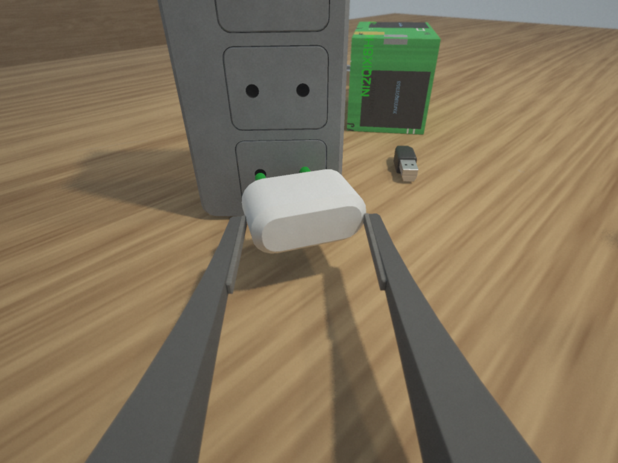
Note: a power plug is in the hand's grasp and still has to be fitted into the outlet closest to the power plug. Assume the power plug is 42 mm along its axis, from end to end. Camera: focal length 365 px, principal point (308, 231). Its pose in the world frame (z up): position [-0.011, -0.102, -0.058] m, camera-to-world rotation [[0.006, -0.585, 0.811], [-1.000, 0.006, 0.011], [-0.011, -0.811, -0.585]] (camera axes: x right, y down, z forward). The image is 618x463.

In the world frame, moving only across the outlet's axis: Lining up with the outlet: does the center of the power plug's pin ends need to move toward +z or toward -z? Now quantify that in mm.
-z, 2.3 mm
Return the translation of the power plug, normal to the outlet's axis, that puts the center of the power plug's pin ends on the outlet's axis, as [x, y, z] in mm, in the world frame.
[0.0, 0.2, -2.3]
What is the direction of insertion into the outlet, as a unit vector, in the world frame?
[1.00, 0.03, 0.00]
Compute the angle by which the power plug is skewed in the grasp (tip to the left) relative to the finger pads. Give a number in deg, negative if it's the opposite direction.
+16
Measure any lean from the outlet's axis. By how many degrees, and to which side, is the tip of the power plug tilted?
16° to the left
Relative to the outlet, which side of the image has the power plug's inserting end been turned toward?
Left
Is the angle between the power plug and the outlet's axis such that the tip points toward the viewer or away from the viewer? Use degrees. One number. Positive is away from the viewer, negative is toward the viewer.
+3
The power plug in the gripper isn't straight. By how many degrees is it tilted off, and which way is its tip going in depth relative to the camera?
3°, tip away from the camera
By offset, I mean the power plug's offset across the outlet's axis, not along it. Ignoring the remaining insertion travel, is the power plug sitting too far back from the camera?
No.
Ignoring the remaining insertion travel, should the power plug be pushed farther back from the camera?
Yes.
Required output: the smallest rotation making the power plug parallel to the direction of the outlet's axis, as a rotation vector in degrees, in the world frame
[0, -1, -16]
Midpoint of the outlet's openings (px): (282, 173)
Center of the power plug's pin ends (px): (282, 174)
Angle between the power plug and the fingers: 16°
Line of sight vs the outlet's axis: 27°
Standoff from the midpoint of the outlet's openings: 4.7 mm
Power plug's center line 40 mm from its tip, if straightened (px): (277, 229)
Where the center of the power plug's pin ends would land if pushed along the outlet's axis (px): (282, 169)
